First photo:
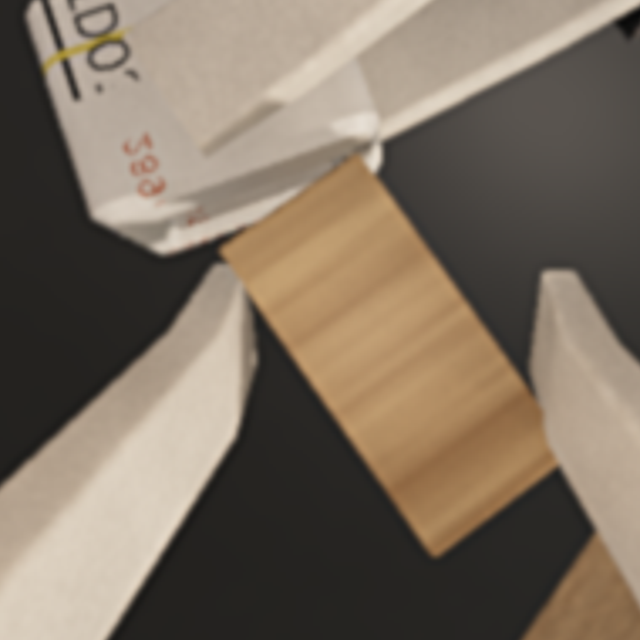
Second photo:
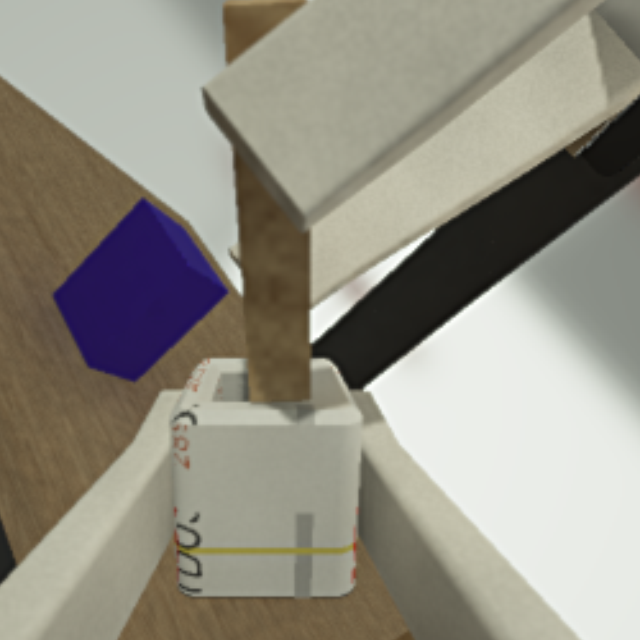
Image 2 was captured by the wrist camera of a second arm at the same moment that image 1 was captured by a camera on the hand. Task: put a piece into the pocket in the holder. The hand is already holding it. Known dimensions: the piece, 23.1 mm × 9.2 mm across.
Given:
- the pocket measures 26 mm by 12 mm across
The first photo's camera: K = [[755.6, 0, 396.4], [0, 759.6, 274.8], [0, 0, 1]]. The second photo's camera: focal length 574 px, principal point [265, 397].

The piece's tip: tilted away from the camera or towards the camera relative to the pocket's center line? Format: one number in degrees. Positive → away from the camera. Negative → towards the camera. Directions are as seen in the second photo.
15
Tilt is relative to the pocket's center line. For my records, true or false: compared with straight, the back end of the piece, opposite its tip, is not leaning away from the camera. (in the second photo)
True
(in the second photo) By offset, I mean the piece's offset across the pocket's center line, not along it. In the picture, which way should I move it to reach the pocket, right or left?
left
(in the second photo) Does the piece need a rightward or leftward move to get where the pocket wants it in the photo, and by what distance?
Leftward, 5.1 mm
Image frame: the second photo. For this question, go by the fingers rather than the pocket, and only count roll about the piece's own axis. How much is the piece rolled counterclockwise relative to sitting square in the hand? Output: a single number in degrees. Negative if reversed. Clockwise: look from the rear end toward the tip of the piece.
-2
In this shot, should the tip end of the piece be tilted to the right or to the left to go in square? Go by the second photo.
It should be tilted to the left.
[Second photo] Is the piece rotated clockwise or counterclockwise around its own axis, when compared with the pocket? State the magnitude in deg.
0°
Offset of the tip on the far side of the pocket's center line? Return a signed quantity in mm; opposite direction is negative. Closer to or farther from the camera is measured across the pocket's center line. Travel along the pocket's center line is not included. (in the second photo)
-5.2
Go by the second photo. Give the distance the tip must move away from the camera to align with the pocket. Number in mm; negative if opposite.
5.2
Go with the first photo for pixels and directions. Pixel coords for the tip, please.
[291, 204]
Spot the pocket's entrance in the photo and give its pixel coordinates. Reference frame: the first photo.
[256, 204]
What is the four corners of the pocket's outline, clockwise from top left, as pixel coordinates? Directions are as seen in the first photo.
[161, 226], [335, 163], [340, 184], [184, 241]
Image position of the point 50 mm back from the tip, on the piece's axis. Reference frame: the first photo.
[498, 497]
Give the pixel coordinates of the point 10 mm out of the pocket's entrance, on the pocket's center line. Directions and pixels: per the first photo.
[278, 267]
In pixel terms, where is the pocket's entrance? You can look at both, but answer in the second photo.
[249, 378]
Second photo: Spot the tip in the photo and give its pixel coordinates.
[278, 367]
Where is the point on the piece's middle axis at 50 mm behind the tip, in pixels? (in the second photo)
[264, 6]
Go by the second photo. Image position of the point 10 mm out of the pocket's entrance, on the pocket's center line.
[248, 322]
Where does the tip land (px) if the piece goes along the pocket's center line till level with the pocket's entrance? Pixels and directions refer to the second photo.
[278, 386]
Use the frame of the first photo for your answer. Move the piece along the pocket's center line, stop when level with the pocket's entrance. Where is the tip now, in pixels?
[283, 184]
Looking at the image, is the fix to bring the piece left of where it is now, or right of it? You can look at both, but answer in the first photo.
The fix is to bring it left.
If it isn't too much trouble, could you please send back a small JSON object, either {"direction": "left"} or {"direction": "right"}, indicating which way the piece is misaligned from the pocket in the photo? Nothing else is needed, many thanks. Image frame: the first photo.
{"direction": "right"}
